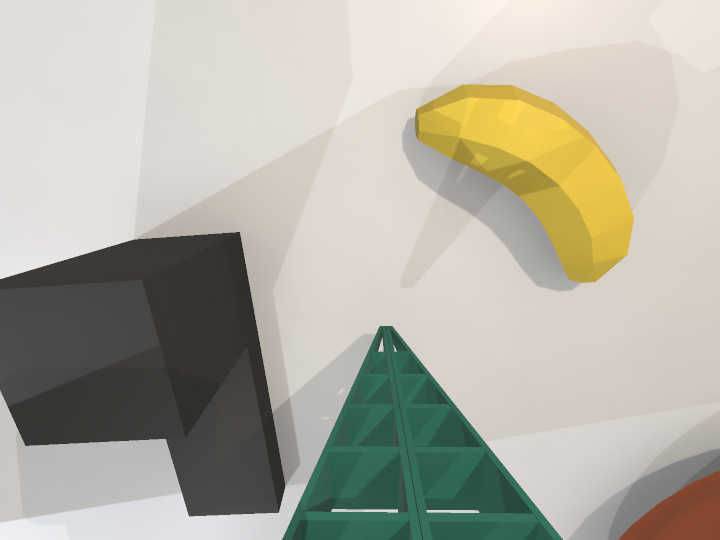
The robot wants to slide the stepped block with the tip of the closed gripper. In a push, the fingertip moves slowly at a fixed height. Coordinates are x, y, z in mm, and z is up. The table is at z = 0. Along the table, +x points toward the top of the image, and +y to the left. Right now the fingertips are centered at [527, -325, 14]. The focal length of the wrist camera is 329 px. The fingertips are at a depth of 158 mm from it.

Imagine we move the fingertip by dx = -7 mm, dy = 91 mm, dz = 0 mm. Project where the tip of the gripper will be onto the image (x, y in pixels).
[200, 343]

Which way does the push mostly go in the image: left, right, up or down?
left

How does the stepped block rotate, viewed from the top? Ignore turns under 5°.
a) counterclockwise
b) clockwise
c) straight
c

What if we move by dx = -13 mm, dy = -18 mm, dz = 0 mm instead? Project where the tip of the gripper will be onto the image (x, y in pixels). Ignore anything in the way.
[422, 353]

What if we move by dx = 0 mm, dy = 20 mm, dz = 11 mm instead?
[343, 341]

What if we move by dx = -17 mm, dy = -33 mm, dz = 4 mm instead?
[454, 367]
